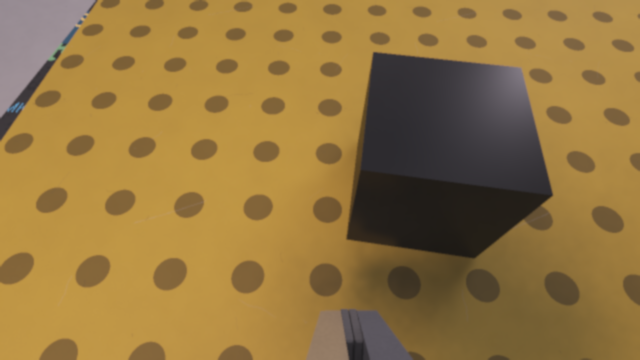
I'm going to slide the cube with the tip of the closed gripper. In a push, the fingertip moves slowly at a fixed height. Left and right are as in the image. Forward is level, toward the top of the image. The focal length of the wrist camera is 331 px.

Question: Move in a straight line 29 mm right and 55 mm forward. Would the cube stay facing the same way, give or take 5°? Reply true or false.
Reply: true

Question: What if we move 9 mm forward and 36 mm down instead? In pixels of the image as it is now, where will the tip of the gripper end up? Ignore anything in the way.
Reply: (340, 315)

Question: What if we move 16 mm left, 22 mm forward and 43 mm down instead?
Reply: (304, 288)

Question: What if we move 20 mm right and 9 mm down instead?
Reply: (405, 331)

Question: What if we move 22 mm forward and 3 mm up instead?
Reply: (345, 254)

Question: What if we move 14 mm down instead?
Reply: (344, 332)
